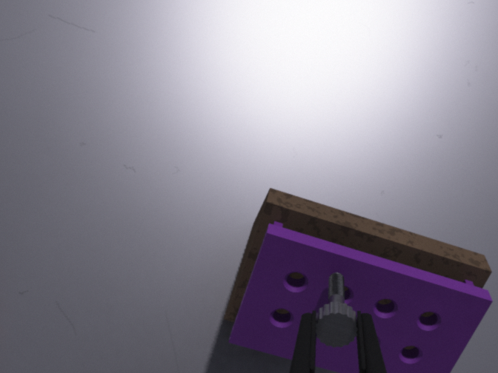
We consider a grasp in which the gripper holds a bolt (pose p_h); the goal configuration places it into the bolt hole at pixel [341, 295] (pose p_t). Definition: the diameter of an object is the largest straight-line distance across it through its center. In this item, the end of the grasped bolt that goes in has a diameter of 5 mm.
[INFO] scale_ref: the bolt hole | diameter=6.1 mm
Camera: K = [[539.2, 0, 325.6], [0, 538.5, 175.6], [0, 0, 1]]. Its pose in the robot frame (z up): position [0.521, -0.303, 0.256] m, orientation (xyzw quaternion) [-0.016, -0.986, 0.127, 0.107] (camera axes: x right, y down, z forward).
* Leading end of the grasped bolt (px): [336, 278]
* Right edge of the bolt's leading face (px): [344, 278]
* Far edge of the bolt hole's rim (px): [341, 302]
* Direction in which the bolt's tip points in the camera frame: [0.02, -0.39, 0.92]
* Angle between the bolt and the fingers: 1°
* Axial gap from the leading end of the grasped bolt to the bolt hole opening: 2 mm
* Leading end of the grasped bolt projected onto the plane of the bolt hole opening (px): [336, 275]
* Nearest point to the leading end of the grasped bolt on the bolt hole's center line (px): [341, 298]
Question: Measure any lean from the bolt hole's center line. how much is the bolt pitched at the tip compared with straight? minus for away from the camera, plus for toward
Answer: -2°
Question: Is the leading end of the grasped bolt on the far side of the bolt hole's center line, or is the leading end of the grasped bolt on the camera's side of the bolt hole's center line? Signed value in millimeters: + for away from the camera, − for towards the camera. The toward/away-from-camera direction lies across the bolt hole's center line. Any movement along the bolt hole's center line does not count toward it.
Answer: -8
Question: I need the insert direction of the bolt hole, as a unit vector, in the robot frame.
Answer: [-0.21, -0.63, -0.75]
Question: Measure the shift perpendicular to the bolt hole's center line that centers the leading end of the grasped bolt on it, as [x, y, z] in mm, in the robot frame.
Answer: [-2.2, 6.1, -4.5]
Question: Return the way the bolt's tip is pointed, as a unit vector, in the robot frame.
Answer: [-0.22, -0.60, -0.77]
